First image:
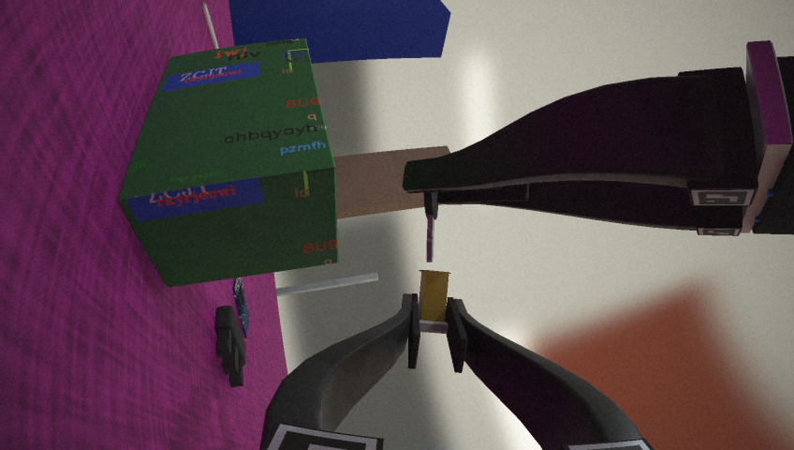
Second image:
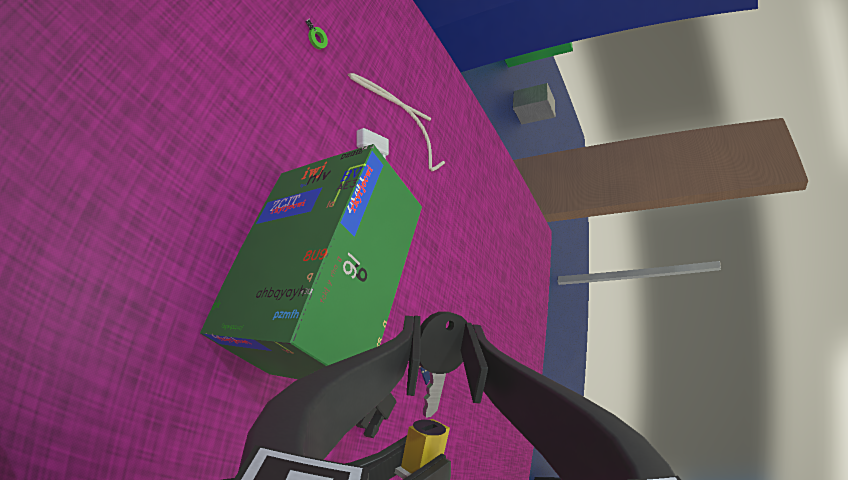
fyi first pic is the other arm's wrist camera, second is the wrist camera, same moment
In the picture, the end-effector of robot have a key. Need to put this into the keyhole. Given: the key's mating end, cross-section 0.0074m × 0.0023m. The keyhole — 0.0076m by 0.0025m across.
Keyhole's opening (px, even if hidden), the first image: (434, 272)
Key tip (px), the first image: (429, 261)
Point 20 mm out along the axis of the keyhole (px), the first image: (438, 223)
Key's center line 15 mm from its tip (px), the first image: (430, 226)
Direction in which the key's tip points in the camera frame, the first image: [-0.05, 0.96, -0.27]
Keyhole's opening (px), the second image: (429, 427)
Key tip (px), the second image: (426, 416)
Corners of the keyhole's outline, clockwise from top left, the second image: (420, 428), (433, 423), (438, 426), (425, 431)
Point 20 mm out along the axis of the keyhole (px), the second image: (438, 382)
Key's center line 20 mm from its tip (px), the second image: (437, 369)
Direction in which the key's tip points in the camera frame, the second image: [-0.21, 0.98, -0.05]
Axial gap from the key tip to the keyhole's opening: 4.0 mm
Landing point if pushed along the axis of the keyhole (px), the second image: (425, 424)
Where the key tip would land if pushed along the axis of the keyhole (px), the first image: (428, 271)
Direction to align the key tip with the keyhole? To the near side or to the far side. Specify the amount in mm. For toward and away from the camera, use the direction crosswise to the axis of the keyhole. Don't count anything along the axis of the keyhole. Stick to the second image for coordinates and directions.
Near side, 1.6 mm
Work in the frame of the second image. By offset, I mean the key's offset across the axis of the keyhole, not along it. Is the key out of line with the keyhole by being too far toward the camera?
No
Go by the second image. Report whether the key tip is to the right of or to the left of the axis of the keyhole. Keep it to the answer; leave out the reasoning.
Left
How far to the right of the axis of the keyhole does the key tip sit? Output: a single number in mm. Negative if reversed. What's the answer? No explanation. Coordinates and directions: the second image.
-2.0
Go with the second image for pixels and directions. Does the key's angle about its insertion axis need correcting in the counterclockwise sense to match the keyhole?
Yes.
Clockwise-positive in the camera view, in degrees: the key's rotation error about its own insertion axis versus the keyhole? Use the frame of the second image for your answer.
15°
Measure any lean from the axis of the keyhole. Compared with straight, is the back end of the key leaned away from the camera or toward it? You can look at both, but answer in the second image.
Away from the camera
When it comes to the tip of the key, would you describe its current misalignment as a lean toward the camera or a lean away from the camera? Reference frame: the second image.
Toward
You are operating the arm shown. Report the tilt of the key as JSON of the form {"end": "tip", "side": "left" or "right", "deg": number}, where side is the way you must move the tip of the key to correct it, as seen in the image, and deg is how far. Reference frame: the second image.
{"end": "tip", "side": "right", "deg": 2}
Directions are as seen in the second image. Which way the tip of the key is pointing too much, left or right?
It points too much to the left.
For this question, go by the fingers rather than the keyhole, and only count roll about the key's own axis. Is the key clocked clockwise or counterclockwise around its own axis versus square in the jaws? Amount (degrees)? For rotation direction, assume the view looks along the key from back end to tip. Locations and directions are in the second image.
Counterclockwise, 32°
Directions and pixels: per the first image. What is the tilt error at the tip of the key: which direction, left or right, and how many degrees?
Right, 3°
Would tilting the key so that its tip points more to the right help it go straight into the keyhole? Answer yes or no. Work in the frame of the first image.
no
